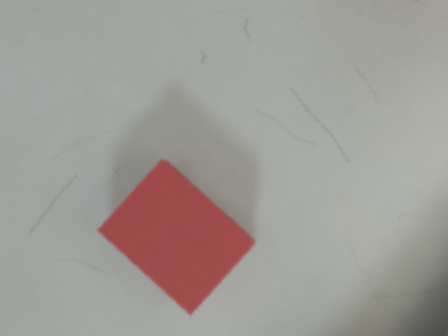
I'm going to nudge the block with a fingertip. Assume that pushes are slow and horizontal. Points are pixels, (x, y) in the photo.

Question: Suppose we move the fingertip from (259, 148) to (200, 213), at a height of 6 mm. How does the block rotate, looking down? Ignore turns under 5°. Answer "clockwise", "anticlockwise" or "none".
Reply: none
